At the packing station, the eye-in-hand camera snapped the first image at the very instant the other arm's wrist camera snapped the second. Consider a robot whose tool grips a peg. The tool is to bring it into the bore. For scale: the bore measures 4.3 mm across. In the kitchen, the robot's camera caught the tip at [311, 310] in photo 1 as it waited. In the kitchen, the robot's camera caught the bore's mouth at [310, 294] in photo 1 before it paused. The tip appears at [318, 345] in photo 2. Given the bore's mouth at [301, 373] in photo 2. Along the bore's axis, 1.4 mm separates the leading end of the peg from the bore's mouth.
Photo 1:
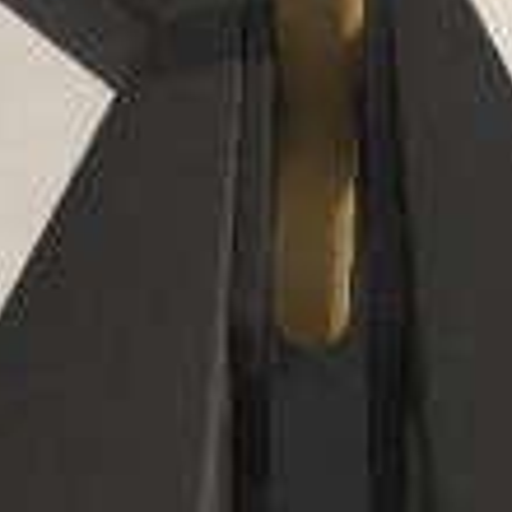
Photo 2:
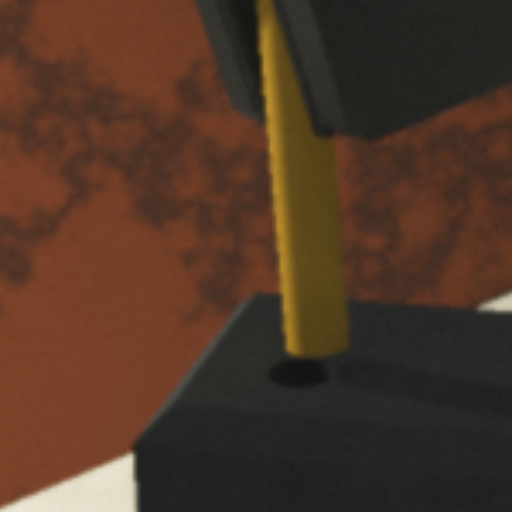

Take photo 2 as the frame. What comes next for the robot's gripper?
Tilt the peg's back end 4 degrees right and 4 degrees toward the camera, pivoting on its tip. Shift the peg 1.1 mm left and 1.1 mm toward the camera. Then guide it straight in.

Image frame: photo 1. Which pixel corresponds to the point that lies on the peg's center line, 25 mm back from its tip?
[318, 34]

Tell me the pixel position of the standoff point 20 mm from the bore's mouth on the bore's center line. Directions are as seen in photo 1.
[279, 90]

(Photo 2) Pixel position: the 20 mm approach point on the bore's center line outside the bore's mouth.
[297, 68]

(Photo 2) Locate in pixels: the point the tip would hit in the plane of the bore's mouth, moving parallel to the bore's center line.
[318, 365]

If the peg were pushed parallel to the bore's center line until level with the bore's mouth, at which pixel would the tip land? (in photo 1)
[313, 323]
